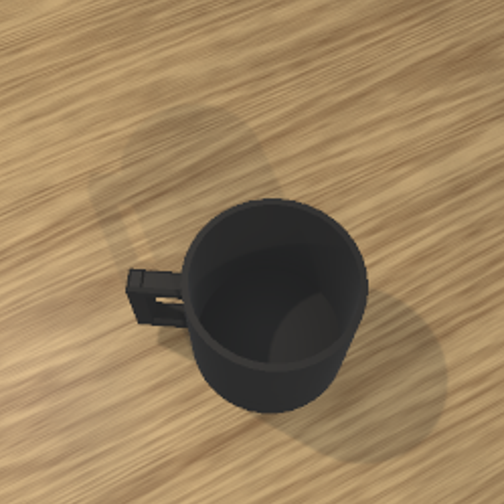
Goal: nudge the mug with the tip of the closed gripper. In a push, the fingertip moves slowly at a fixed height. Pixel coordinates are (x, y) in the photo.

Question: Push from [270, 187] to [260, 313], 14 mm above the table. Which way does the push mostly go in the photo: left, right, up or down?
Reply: down

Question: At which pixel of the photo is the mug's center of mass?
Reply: [259, 314]

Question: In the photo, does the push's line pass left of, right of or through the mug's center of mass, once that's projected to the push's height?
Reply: Through it

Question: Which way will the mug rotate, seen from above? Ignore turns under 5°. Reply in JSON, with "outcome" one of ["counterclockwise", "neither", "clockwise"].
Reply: {"outcome": "neither"}
